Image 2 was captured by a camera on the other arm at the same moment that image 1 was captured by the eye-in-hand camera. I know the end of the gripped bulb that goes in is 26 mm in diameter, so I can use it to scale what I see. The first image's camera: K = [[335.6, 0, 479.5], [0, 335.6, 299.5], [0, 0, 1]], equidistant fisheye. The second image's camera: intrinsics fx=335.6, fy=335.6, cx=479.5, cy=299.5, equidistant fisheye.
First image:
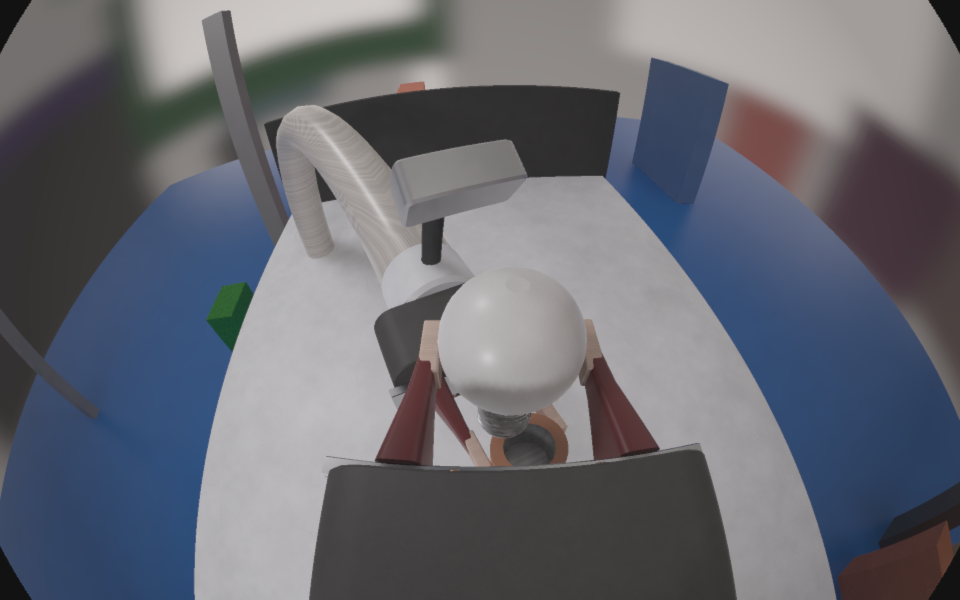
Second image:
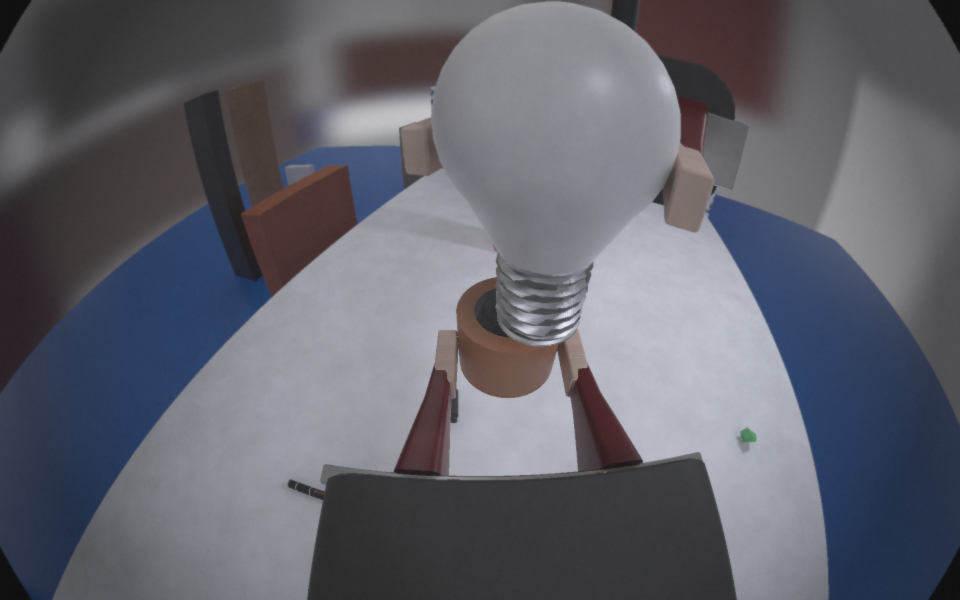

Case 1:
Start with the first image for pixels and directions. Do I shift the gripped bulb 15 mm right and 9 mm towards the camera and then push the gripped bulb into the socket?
Yes. It's already straight, so go ahead.
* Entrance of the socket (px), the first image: (529, 446)
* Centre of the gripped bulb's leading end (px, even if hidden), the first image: (503, 415)
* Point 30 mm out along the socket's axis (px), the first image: (536, 421)
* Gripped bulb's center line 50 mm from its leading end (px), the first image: (510, 353)
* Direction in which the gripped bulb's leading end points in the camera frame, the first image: [0.00, 0.73, 0.69]
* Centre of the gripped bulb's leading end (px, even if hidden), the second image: (537, 316)
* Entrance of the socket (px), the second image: (510, 310)
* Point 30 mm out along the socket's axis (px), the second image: (516, 239)
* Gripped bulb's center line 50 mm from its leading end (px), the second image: (554, 152)
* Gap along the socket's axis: 13 mm
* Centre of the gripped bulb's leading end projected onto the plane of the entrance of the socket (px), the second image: (533, 344)
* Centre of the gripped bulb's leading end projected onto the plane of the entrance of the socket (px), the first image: (503, 426)
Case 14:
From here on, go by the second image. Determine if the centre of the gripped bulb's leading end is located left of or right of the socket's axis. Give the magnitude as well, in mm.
Right, 9 mm
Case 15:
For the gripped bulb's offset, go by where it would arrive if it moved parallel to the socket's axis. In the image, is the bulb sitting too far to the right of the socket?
Yes
